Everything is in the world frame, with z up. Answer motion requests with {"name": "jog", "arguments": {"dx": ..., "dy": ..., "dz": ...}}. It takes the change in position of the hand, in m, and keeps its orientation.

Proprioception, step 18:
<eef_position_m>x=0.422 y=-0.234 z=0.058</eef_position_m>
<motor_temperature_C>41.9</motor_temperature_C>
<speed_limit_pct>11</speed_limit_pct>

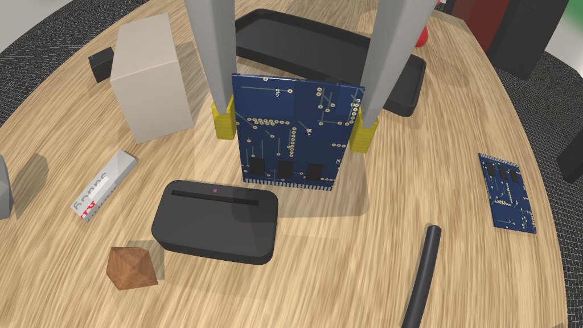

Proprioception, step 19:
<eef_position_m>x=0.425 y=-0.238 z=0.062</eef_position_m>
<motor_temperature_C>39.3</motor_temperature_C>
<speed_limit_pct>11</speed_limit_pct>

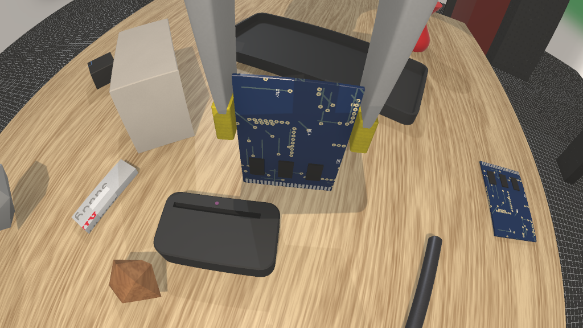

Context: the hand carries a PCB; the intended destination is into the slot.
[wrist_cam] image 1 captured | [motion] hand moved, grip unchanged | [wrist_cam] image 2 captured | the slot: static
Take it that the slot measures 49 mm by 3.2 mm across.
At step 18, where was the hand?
x=0.422 y=-0.234 z=0.058
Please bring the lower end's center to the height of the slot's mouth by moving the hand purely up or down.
{"name": "jog", "arguments": {"dx": 0.000, "dy": 0.000, "dz": -0.006}}
